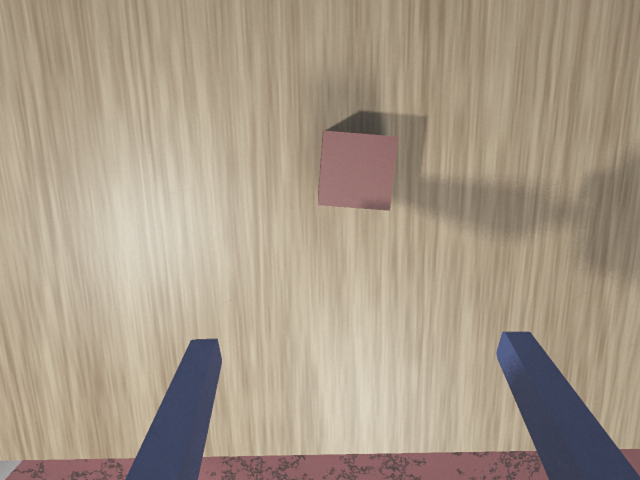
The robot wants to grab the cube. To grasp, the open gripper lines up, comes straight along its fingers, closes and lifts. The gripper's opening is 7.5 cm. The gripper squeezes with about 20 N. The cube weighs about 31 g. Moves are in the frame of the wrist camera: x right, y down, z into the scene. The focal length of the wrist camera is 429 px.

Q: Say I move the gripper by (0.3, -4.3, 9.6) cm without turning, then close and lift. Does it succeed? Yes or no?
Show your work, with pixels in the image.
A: Open fingertips: (272, 212) and (424, 208)
Their height above the table: 1.5 cm
Way in: clear.
The fingers overlap it by 0.6 cm from their tips.
They meet a corner or a slope.
That's too steep for friction to hold.
Answer: No
